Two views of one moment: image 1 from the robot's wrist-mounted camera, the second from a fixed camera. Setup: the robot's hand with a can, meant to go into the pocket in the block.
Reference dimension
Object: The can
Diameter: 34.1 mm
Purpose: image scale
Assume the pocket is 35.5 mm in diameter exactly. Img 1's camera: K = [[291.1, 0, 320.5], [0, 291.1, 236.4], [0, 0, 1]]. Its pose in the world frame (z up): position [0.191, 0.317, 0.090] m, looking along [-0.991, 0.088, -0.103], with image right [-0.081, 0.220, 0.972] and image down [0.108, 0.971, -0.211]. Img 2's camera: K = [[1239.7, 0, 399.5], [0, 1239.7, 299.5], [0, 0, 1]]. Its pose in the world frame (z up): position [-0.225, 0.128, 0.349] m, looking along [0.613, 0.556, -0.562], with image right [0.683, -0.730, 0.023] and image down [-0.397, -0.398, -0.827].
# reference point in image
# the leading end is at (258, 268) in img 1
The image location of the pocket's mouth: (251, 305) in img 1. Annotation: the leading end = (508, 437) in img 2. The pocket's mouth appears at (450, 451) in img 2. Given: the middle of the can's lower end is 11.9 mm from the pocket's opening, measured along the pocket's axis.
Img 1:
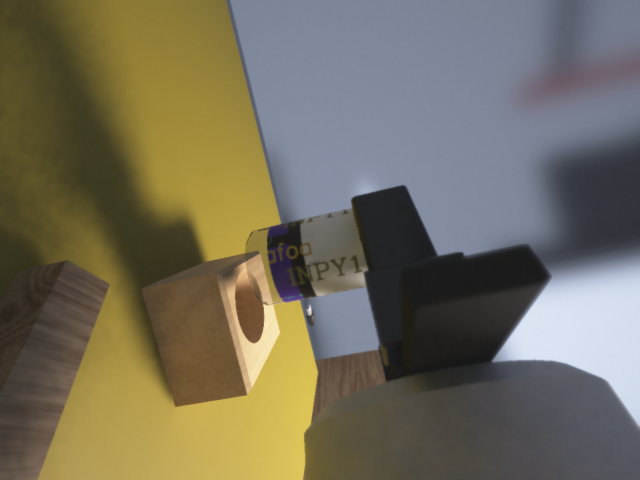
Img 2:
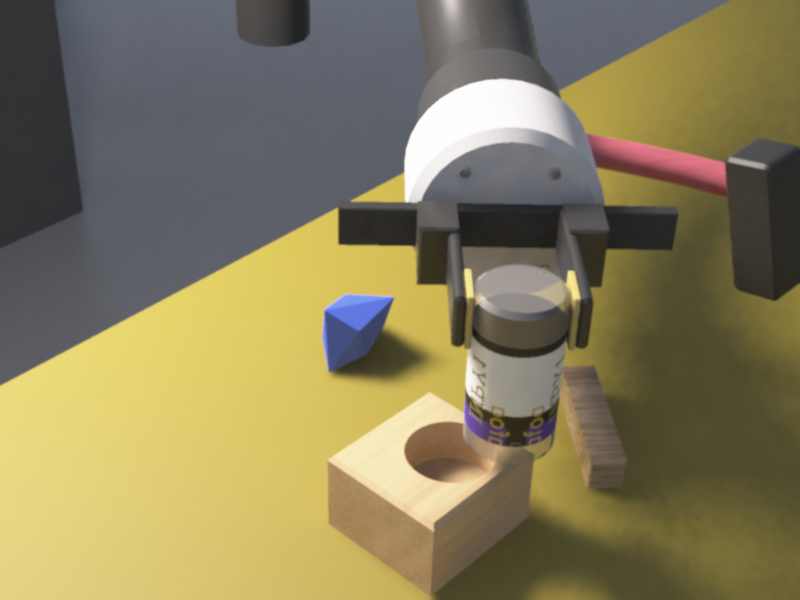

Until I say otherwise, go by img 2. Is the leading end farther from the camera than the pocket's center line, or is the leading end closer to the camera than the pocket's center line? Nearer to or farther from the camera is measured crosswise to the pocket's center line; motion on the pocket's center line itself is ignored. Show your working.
Img 2: leading end at (508, 437), pocket at (450, 451)
Img 1: leading end at (258, 268), pocket at (251, 305)
Let g be the gap along the axis, d the offset away from img 2's camera, and s the offset to the right in img 2
s ≈ 21.3 mm
In img 2 it looks 6.5 mm out along the axis: 0.75 g + 0.66 d - 0.02 s = 6.5
In img 1 it looks 5.6 mm out along the axis: 0.93 g - 0.22 d - 0.29 s = 5.6
Solving: g = 11.9 mm, d = -3.1 mm
Final answer: closer
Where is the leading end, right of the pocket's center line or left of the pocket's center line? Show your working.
Leading end at (508, 437), pocket at (450, 451)
Gap along the axis ≈ 11.9 mm
Pushed straight in, it lands at (505, 461)
Its miss has a component of 56.2 px right
Scale that way ≈ 2.63 px/mm
Offset = 56.2 / 2.63 = 21.4 mm
Final answer: right
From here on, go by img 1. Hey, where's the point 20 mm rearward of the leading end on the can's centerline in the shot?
(302, 259)
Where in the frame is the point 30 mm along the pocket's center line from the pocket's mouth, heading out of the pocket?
(310, 293)
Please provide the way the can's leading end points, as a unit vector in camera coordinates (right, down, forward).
[-0.97, 0.21, 0.10]
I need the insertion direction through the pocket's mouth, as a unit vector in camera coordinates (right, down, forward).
[-0.97, 0.21, 0.10]
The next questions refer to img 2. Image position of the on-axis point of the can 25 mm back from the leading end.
(513, 384)
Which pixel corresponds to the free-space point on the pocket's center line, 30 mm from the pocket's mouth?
(454, 389)
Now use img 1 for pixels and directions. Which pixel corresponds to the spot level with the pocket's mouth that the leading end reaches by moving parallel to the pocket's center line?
(233, 273)
